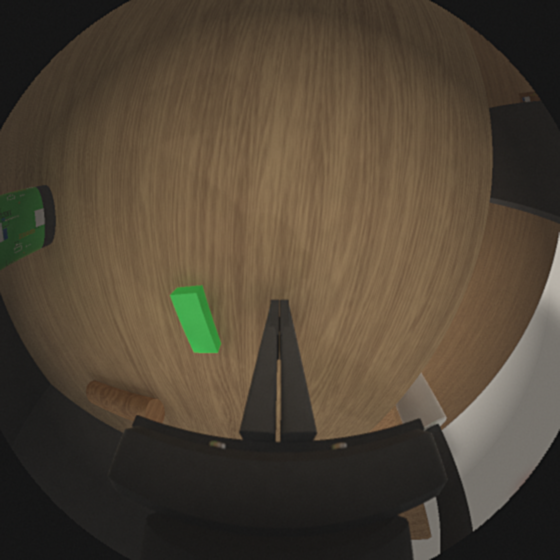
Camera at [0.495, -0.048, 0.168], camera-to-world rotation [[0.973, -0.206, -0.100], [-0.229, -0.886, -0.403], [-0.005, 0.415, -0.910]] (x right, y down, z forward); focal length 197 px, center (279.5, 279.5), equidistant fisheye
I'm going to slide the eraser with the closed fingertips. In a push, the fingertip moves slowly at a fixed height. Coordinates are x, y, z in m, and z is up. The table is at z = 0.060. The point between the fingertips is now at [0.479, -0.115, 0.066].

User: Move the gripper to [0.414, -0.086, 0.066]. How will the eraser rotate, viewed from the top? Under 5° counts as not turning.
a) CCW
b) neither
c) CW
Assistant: a
